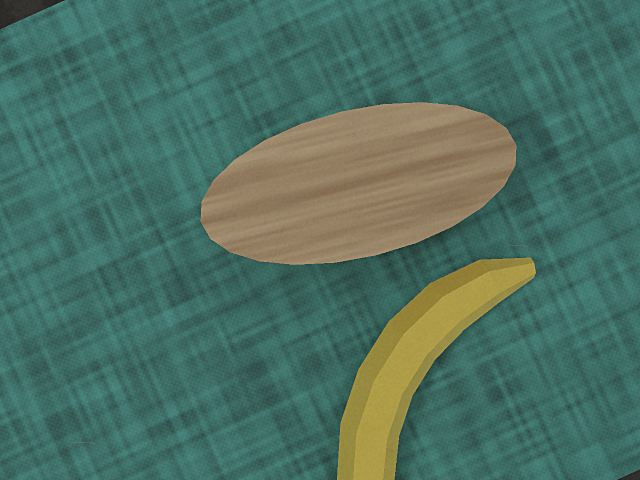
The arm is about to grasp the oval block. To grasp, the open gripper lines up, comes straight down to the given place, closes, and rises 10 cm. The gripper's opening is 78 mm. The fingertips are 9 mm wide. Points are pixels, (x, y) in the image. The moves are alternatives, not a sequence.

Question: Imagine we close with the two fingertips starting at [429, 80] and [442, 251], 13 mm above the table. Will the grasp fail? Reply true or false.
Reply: false

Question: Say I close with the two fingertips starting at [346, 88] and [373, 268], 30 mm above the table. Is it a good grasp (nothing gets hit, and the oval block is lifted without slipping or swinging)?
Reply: Yes.

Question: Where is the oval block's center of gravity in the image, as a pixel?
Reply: [356, 187]
